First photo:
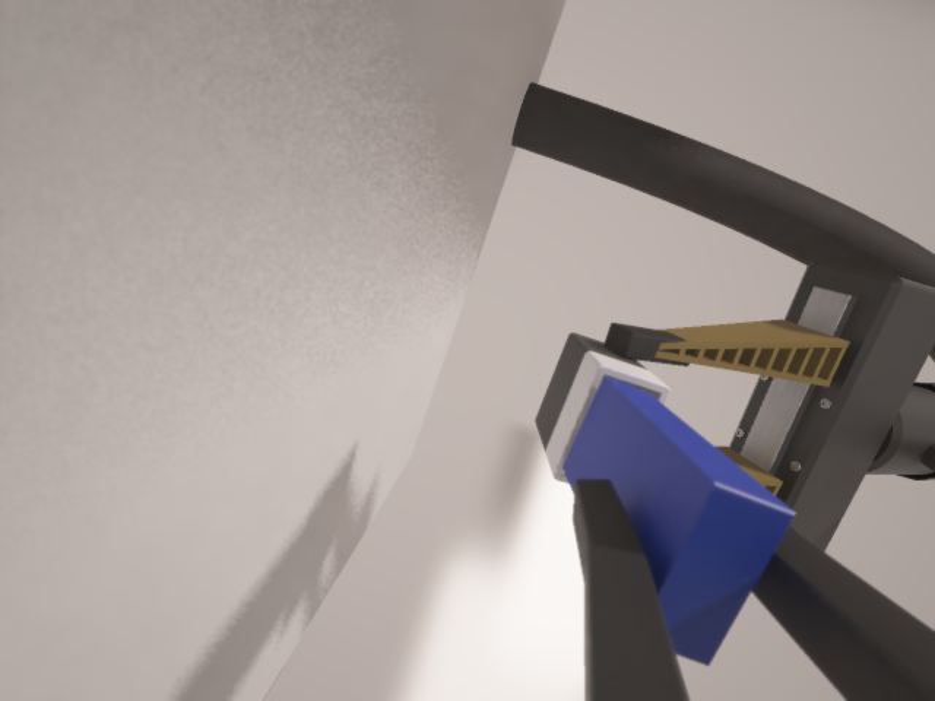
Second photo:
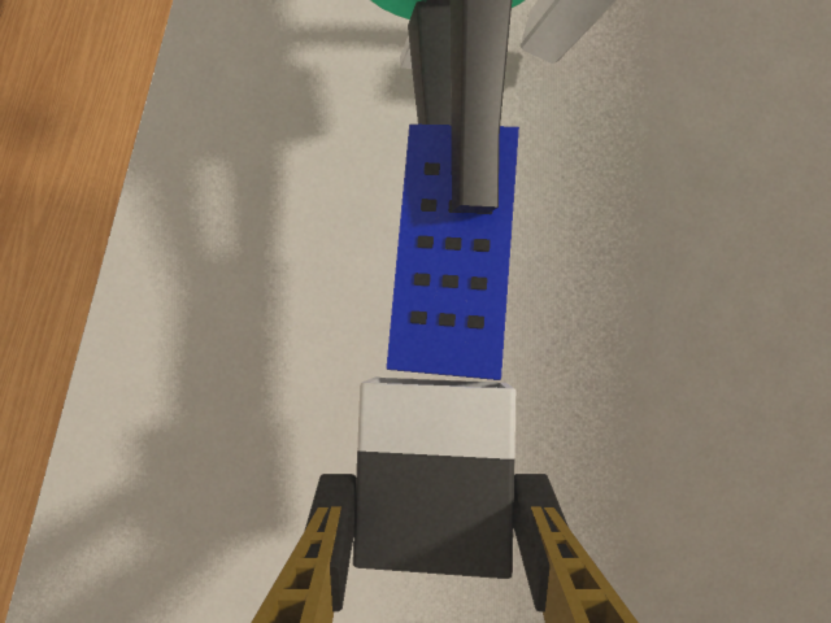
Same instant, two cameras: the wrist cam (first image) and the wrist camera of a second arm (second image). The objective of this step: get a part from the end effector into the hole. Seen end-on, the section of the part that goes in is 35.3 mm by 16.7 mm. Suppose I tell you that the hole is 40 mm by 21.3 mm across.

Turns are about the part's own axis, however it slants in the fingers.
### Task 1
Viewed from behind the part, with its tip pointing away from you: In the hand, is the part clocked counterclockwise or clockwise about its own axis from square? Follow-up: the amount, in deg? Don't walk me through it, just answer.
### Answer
Clockwise, 21°
